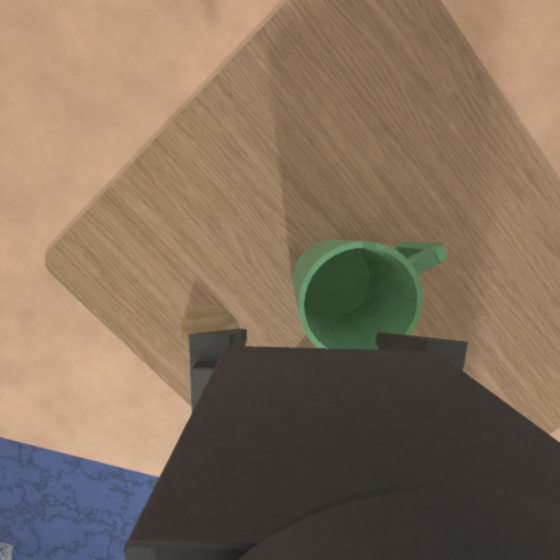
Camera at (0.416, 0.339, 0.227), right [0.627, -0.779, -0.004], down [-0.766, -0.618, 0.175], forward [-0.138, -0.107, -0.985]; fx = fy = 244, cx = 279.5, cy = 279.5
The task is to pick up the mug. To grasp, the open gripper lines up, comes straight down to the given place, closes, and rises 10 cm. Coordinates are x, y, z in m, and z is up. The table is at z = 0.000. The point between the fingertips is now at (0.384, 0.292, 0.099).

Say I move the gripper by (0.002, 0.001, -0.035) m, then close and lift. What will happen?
It's held firmly, and lifts cleanly.

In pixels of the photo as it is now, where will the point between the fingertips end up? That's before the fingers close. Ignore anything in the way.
(305, 313)

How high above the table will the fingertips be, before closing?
0.065 m
